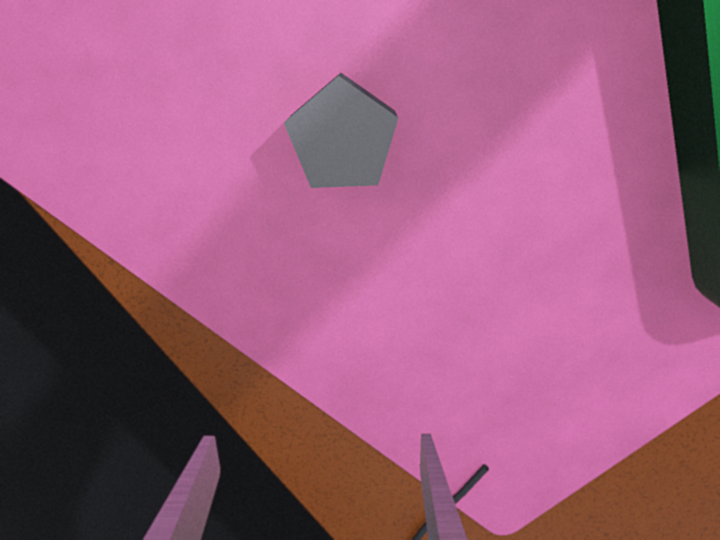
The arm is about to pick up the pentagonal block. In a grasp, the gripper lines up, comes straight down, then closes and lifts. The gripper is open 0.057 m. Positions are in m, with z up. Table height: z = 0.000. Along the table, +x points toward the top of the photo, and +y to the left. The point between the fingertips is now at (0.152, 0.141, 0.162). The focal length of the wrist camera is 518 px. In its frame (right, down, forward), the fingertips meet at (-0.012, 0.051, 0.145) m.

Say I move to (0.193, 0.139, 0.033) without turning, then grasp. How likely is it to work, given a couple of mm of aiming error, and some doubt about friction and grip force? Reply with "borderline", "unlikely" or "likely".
unlikely

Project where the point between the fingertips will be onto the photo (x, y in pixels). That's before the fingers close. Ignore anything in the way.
(339, 189)

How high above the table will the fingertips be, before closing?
0.033 m

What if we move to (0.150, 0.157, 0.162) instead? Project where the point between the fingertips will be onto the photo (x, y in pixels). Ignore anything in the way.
(264, 456)

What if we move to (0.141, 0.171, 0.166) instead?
(212, 492)

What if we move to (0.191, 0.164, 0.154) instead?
(228, 314)

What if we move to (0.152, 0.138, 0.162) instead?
(329, 451)

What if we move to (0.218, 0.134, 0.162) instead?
(339, 229)

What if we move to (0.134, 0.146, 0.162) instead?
(305, 499)

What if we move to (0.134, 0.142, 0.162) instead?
(319, 498)
